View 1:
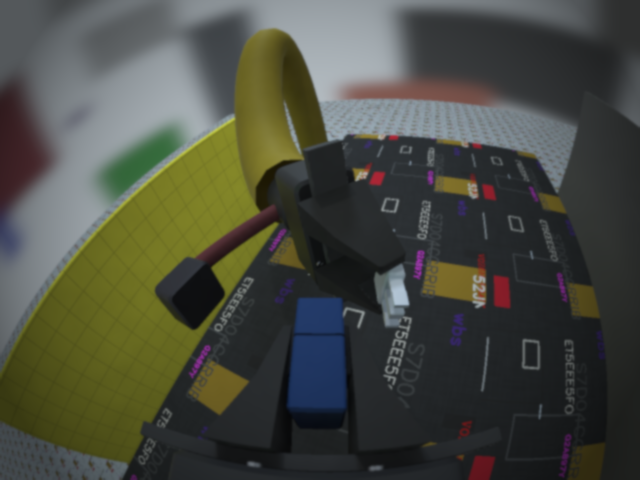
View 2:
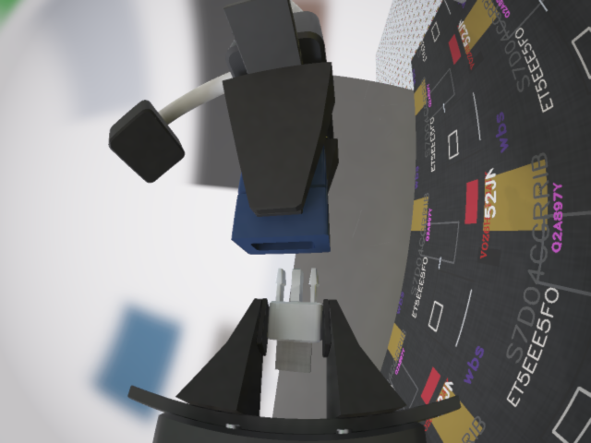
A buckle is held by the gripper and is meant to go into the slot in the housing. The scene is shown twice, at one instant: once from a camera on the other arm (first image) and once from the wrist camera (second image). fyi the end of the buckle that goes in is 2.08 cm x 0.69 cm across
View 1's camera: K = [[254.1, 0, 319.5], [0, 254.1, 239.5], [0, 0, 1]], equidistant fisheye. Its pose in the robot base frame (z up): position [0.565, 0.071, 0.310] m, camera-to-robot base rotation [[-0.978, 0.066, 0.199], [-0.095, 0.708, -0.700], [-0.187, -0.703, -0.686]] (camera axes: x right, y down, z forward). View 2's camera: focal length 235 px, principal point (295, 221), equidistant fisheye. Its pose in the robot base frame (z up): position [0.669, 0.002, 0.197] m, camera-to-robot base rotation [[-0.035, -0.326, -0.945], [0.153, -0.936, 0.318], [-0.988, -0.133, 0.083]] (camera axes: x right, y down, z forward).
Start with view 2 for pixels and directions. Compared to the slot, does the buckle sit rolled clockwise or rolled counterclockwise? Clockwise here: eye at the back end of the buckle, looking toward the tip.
counterclockwise

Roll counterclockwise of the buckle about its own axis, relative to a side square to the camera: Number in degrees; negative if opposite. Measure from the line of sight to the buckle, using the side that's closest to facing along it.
+14

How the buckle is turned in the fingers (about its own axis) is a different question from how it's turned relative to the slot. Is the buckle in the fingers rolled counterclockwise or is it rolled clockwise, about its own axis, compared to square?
counterclockwise

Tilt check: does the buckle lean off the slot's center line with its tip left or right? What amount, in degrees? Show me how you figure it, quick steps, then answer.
Tip at (298, 269)
30 mm back along its center line: (294, 331)
If it were straight, that would be at (296, 331)
The difference has a component of 2.2 px left
At about 2.15 px/mm, that's 2.2 / 2.15 = 1.0 mm
Its back end leans asin(1.0 / 30) = 2° that way, so its tip points right
=> right, 2°

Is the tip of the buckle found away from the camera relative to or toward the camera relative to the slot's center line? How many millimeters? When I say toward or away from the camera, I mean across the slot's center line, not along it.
away, 34.6 mm
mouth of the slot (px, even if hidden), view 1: (321, 320)
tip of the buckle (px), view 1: (396, 317)
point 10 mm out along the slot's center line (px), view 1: (321, 304)
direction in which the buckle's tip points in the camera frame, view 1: [-0.03, 0.62, -0.78]
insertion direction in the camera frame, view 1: [-0.02, 0.60, -0.80]
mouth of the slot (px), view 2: (282, 246)
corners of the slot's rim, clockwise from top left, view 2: (249, 243), (313, 240), (315, 248), (256, 250)
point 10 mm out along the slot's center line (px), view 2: (281, 274)
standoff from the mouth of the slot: 0.5 mm
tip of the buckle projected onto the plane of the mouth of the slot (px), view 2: (298, 268)
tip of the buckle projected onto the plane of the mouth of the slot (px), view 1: (397, 317)
